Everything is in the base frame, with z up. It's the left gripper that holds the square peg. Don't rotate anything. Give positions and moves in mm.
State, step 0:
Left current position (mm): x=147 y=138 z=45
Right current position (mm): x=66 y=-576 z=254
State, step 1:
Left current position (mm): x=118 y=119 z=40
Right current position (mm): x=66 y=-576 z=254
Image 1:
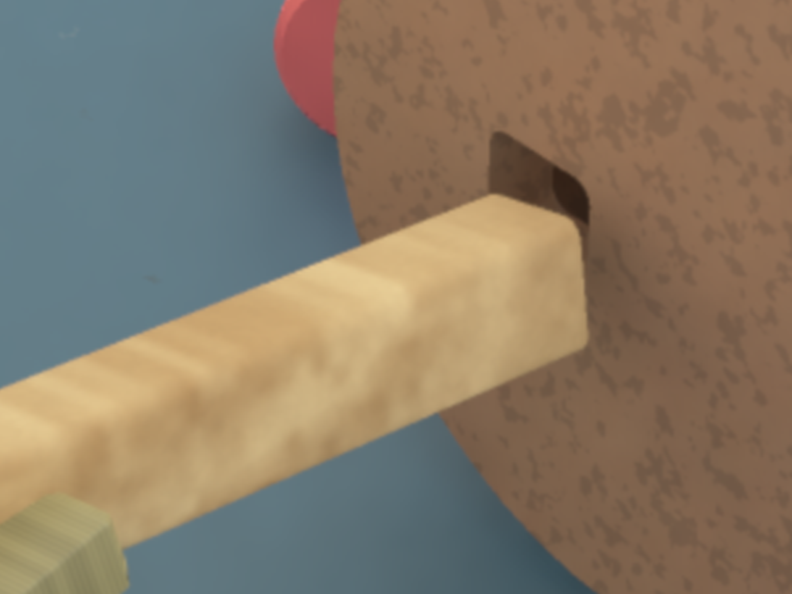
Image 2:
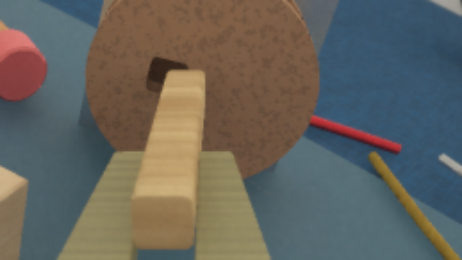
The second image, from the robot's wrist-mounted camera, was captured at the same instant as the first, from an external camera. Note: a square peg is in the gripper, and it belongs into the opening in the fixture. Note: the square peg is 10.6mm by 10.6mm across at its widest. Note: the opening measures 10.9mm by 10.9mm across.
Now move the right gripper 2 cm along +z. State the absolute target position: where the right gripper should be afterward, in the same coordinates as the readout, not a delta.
x=66 y=-576 z=274
